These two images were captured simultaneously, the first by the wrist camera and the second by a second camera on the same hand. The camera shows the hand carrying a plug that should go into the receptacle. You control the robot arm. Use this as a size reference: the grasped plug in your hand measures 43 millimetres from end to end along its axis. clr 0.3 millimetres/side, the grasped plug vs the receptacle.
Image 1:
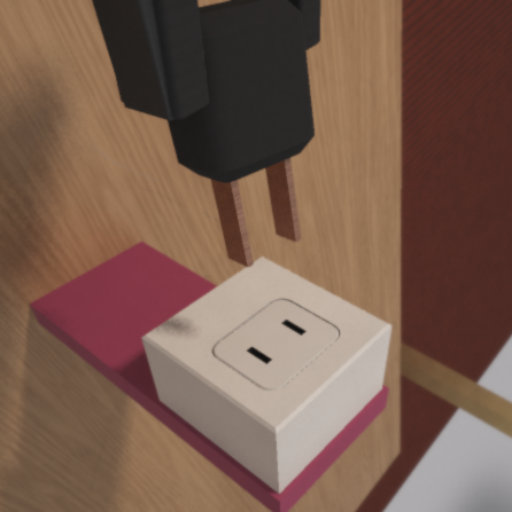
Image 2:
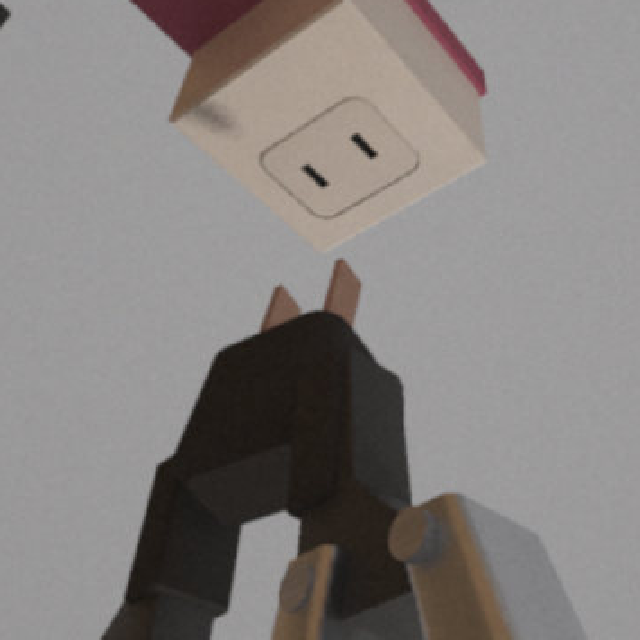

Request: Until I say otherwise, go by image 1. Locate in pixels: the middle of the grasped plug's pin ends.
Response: (265, 250)
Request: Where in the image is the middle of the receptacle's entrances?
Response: (276, 340)
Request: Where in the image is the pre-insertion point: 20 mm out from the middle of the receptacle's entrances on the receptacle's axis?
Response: (274, 277)
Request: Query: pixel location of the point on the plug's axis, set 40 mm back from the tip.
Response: (226, 27)
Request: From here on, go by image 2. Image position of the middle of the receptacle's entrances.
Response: (339, 161)
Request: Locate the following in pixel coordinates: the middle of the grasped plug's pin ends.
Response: (318, 284)
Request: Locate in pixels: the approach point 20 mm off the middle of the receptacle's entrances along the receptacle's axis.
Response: (332, 230)
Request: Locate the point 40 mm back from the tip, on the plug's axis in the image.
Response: (266, 467)
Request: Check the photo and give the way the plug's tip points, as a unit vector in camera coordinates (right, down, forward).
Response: [0.08, -0.52, 0.85]
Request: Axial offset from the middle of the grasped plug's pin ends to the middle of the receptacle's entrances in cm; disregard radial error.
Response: 3.01 cm
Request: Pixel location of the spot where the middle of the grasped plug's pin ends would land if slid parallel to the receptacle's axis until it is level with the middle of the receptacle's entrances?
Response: (330, 175)
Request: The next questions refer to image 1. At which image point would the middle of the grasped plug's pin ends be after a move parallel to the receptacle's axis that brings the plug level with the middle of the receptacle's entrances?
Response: (271, 352)
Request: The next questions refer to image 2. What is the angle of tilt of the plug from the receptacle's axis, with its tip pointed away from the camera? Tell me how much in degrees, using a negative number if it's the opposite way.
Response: 9.7
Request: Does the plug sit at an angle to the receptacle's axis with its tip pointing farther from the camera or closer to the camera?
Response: Farther
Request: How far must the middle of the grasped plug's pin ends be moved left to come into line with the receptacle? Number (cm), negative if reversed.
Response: -0.16
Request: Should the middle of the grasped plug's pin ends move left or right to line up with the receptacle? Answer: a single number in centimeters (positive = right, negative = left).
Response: 0.16
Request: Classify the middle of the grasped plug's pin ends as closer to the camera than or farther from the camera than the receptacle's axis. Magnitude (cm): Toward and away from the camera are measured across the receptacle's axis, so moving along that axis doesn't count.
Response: Farther, 0.37 cm
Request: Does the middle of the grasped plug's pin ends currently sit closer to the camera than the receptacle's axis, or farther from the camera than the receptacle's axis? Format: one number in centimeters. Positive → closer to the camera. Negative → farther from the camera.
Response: -0.37
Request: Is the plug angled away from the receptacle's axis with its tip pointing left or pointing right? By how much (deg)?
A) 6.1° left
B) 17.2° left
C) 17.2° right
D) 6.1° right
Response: D
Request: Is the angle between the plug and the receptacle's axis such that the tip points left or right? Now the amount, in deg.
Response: Right, 6.1°
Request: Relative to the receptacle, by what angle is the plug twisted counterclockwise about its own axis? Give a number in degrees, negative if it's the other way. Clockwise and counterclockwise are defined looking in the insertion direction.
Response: -6.3
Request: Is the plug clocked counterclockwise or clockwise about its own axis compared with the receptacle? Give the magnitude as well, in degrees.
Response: Clockwise, 6.3°
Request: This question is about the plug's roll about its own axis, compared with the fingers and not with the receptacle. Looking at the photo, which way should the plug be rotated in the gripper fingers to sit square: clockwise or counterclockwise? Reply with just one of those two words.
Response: counterclockwise
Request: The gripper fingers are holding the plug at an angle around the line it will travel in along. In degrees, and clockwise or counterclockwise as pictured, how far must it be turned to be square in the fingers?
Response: 14.2 degrees, counterclockwise
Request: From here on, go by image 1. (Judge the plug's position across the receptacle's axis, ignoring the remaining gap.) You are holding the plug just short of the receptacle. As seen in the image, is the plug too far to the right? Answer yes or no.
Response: No
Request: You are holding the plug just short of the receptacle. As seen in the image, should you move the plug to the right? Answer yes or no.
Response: Yes
